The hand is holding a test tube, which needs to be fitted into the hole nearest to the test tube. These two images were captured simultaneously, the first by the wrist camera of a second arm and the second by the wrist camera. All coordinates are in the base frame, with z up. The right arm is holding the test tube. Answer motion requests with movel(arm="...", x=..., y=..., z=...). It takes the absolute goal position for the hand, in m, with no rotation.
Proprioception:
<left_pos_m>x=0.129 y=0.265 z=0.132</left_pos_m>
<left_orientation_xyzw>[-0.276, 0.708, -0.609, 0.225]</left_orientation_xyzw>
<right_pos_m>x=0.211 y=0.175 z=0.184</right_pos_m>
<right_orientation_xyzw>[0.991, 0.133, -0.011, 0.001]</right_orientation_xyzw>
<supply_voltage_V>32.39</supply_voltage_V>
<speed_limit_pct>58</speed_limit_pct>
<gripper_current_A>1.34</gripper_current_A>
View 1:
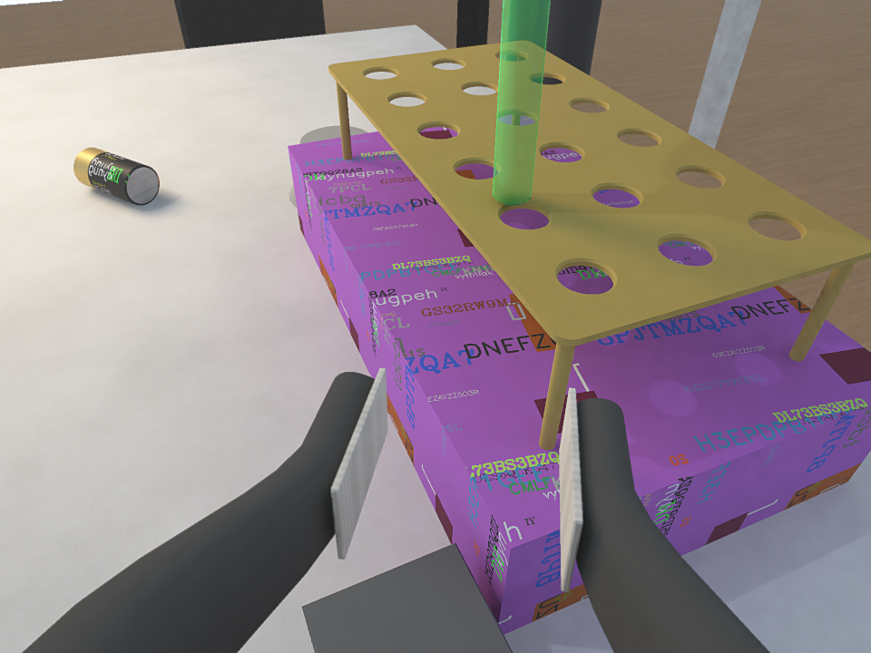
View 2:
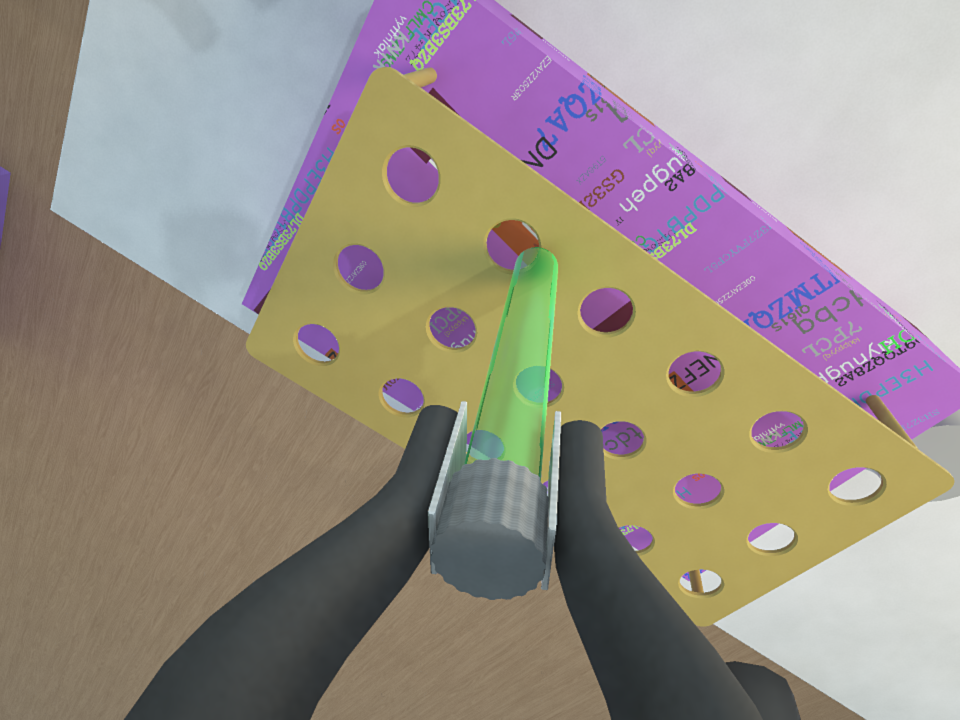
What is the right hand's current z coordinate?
0.184 m
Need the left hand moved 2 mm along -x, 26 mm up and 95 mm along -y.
movel(arm="left", x=0.127, y=0.170, z=0.158)
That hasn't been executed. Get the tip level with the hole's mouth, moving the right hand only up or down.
movel(arm="right", x=0.211, y=0.175, z=0.182)
